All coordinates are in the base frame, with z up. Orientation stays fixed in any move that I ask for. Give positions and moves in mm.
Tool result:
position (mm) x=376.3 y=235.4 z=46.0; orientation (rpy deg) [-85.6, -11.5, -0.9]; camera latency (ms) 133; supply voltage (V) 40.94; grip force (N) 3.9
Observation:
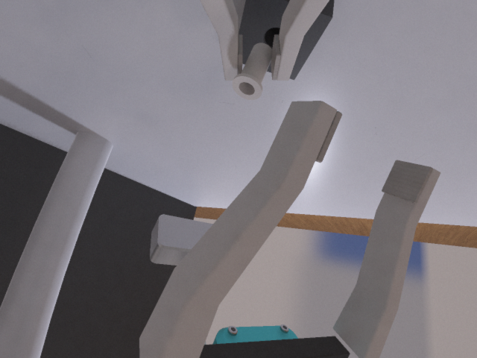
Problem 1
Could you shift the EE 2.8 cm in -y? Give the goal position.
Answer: x=376.3 y=207.4 z=46.0

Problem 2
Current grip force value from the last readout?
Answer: 3.9 N
